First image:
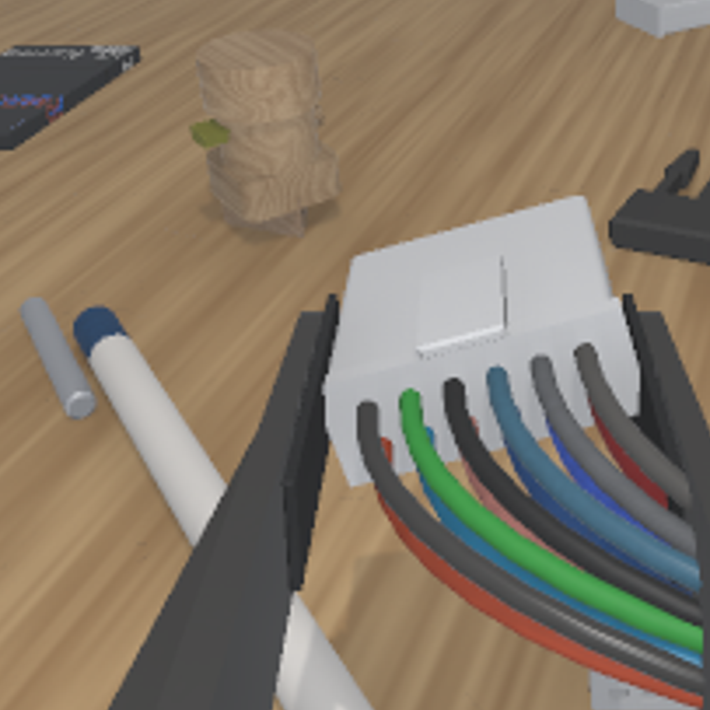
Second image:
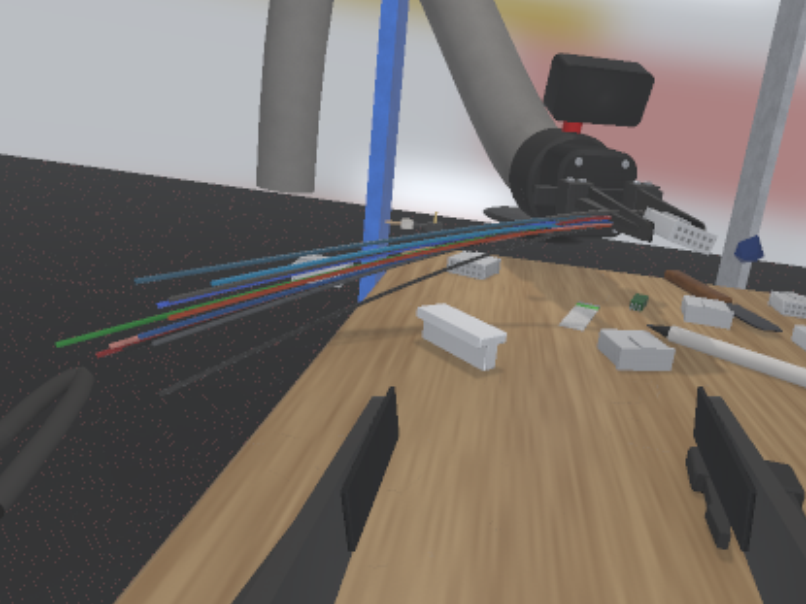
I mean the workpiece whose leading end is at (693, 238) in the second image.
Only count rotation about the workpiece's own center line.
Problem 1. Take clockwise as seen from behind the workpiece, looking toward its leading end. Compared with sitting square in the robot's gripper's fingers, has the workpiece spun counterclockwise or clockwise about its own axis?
counterclockwise
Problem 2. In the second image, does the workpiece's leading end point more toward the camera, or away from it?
toward
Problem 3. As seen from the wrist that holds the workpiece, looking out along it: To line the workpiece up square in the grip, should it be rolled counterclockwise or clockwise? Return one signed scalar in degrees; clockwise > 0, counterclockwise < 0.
17
